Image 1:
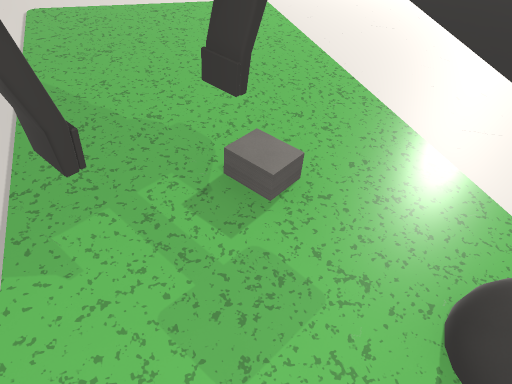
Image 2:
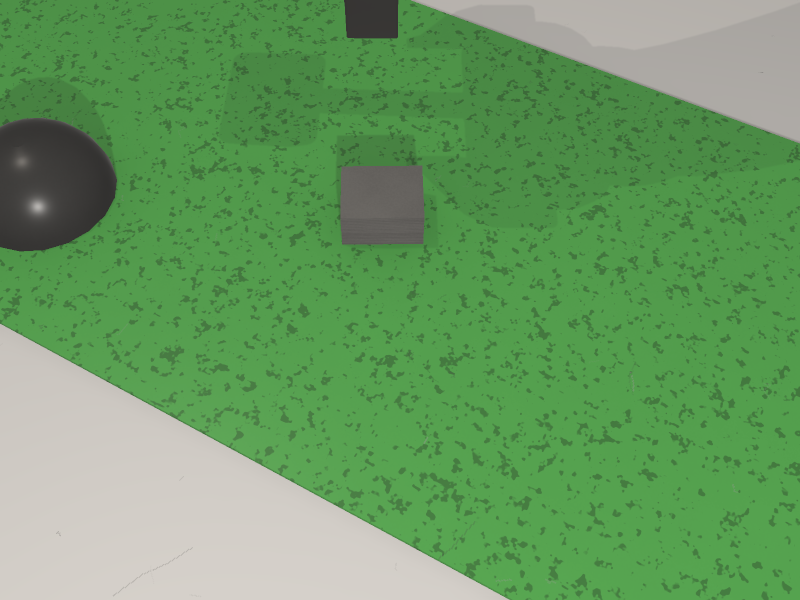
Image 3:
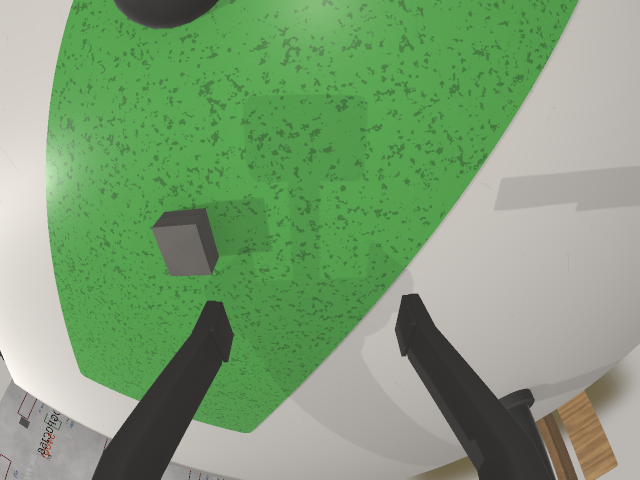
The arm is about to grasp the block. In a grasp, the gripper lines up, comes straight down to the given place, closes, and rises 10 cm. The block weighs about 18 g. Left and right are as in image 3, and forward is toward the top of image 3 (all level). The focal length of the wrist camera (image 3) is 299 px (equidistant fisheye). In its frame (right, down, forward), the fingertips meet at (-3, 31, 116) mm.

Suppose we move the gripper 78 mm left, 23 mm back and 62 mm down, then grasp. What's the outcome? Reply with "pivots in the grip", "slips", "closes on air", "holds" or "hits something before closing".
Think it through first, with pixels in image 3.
Open fingertips: (146, 266) and (241, 265)
Their height above the table: 11 mm
Way in: clear.
The fingers overlap it by 8 mm from their tips.
Width at the pads: 28 mm
Once gripped, the pads press on it head-on.
Weight: about 18 g
Center of mass: (186, 243), 14 mm horizontally from the middle of where it's gripped
The pads can hold that.
Answer: holds
